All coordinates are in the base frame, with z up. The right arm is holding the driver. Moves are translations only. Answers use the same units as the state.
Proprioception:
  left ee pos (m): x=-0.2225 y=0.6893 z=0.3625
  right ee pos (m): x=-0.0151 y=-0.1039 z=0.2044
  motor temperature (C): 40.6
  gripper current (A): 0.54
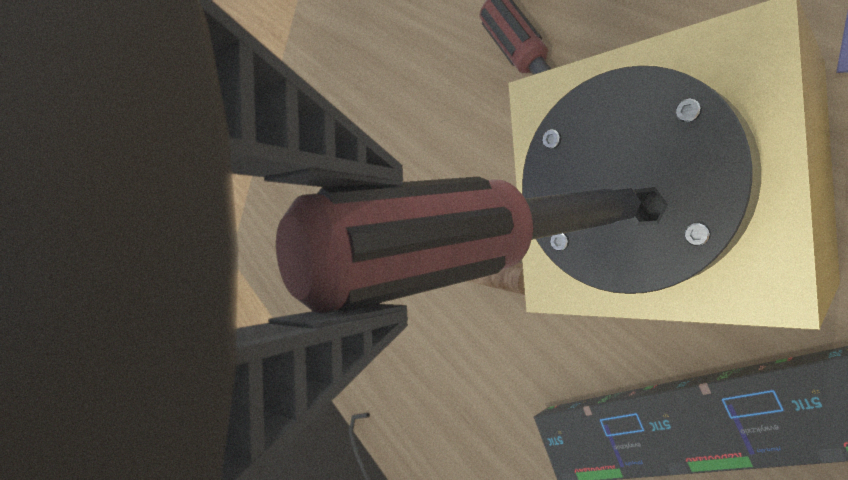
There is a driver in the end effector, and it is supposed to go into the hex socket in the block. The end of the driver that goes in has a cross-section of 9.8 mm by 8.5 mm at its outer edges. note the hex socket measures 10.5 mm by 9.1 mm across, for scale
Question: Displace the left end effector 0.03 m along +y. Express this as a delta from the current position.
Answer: x=0.0000 y=0.0300 z=0.0000
